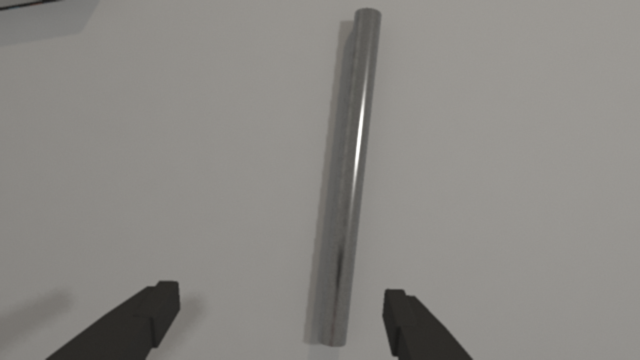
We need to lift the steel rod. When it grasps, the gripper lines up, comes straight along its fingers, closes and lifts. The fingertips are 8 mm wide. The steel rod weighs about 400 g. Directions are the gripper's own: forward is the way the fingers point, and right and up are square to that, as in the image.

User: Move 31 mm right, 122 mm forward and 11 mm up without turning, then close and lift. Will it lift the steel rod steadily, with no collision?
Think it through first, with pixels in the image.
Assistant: Open fingertips: (298, 170) and (404, 174)
Their height above the table: 11 mm
Way in: clear.
The fingers overlap it by 9 mm from their tips.
Width at the pads: 16 mm
Once gripped, the pads press on it about 10° from head-on.
Weight: about 400 g
Center of mass: (350, 173)
The pads can hold that.
Answer: Yes

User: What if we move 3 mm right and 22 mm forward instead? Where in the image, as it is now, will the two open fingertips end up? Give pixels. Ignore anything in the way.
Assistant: (209, 263) and (383, 270)

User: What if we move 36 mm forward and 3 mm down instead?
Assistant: (211, 253) and (368, 259)
